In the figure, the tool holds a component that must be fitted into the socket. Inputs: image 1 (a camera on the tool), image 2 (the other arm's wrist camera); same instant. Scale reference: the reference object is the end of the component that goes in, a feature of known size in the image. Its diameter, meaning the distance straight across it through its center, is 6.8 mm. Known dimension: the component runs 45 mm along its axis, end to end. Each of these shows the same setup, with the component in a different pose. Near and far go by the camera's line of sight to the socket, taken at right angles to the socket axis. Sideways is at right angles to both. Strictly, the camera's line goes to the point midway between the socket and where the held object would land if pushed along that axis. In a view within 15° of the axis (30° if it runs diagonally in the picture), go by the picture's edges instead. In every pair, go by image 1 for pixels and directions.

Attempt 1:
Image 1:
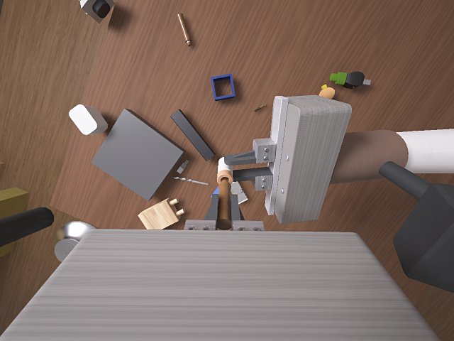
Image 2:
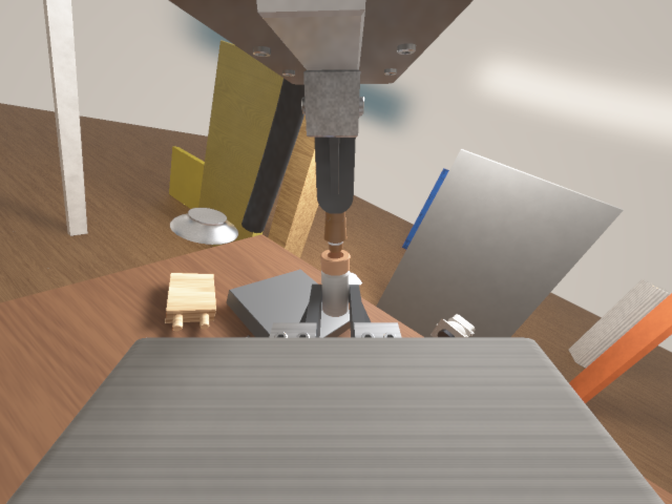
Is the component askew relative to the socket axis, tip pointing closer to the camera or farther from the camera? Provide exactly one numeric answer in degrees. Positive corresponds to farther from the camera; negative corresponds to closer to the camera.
0
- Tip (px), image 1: [225, 182]

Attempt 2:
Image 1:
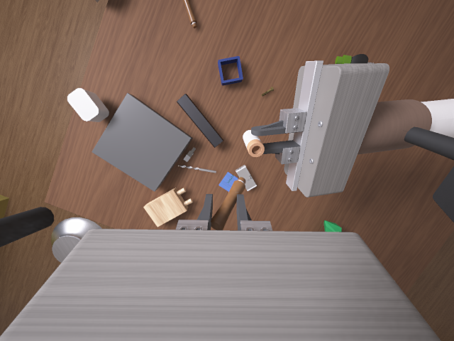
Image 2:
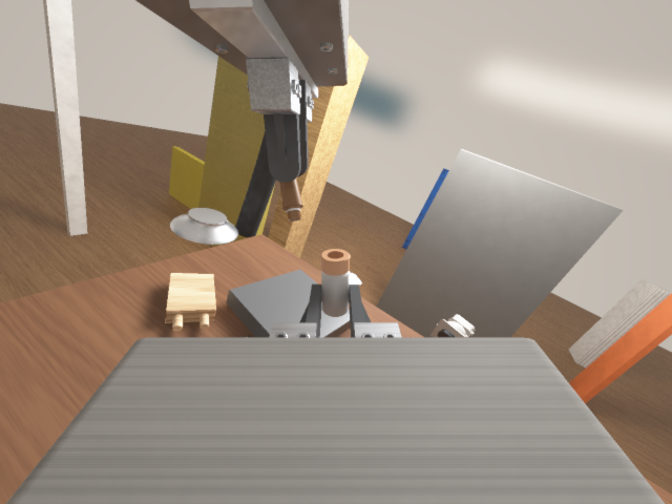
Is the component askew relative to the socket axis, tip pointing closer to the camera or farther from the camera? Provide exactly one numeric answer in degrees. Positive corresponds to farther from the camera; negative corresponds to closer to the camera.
-1
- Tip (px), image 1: [242, 179]

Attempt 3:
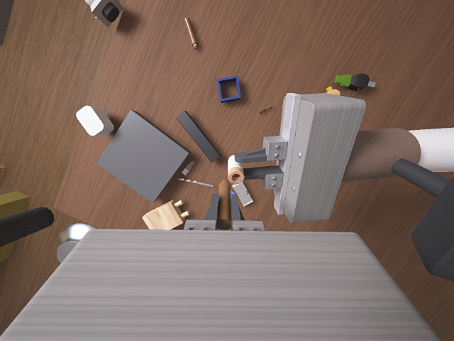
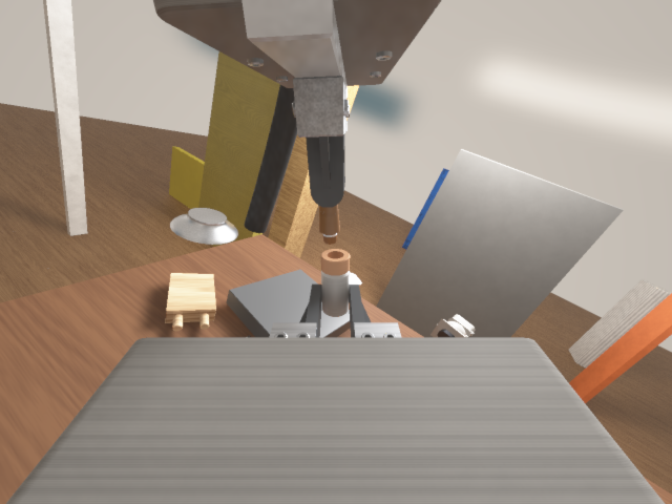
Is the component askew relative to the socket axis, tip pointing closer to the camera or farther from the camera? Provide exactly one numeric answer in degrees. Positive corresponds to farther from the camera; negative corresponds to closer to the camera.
-2
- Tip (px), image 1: [225, 182]

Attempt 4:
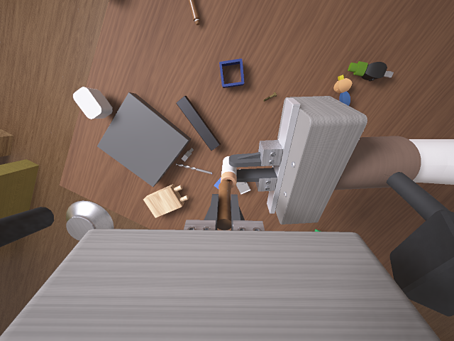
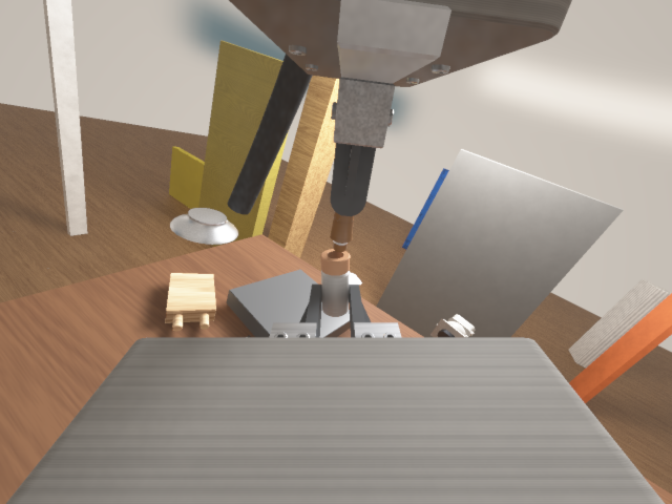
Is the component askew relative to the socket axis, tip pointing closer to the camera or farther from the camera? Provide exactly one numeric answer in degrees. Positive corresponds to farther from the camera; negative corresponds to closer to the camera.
7
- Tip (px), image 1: [225, 182]

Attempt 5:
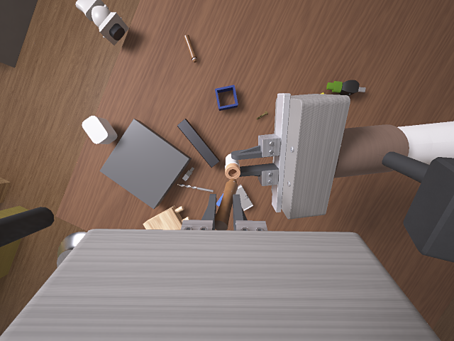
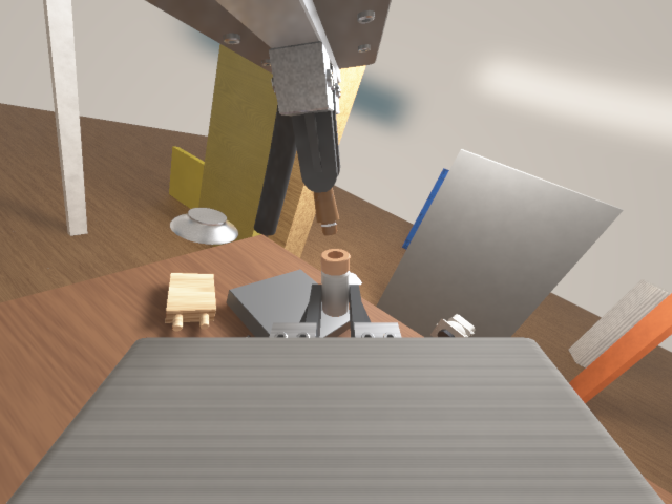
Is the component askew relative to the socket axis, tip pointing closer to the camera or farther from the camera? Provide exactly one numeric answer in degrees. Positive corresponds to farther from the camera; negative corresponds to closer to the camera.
-9
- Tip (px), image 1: [233, 181]
